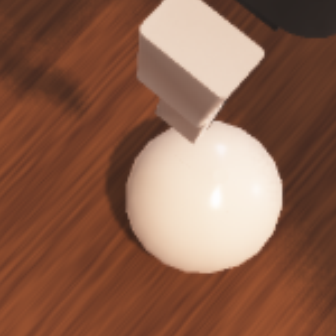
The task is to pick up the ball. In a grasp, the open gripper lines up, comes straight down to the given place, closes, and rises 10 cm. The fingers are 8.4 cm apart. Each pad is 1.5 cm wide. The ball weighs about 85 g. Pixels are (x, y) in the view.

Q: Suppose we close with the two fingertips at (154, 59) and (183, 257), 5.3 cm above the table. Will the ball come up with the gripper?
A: No.
